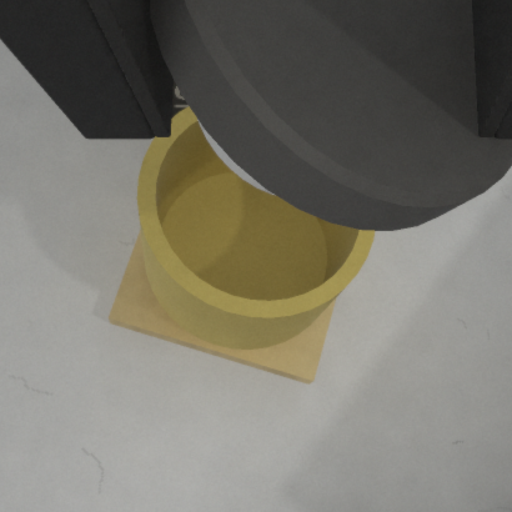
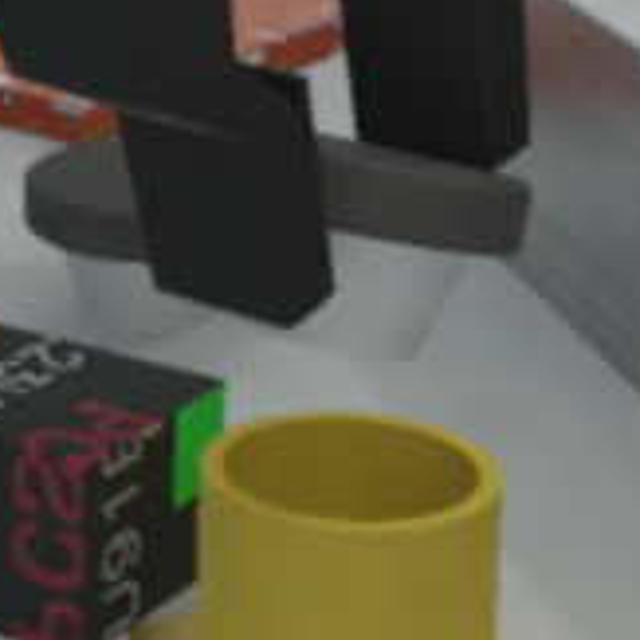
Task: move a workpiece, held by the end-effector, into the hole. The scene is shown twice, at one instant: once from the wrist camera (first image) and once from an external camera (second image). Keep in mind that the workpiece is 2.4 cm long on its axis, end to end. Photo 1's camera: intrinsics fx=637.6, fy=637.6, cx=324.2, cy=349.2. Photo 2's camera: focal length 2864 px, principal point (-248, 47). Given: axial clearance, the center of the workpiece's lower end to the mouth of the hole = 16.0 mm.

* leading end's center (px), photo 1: (280, 110)
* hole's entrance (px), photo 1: (262, 200)
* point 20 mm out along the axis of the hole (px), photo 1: (284, 135)
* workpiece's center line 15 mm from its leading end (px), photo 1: (340, 45)
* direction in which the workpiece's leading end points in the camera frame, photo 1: [-0.50, 0.17, 0.85]
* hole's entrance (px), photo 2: (350, 468)
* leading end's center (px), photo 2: (316, 336)
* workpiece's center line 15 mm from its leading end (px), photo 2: (340, 219)
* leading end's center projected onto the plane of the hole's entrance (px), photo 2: (313, 454)
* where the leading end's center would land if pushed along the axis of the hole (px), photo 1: (263, 166)
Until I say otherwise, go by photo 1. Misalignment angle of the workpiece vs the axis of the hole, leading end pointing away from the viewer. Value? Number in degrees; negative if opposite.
-5.0
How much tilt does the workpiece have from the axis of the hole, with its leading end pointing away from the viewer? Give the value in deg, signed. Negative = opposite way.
-5.0
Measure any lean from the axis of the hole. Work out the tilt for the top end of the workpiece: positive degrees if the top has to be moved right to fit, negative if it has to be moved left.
-16.2°
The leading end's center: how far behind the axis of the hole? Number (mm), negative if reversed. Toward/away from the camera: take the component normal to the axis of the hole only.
5.6
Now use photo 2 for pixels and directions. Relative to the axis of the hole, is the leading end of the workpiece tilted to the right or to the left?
left
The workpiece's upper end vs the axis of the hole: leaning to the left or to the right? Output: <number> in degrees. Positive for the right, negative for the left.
9.4
